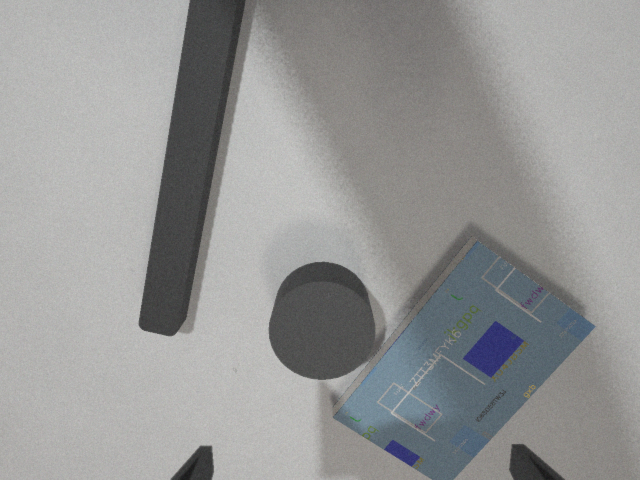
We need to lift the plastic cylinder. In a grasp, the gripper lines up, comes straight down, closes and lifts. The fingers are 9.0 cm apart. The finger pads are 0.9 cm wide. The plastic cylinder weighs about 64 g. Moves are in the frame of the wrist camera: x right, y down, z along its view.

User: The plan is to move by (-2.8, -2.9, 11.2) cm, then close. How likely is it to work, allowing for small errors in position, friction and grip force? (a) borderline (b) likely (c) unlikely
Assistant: a
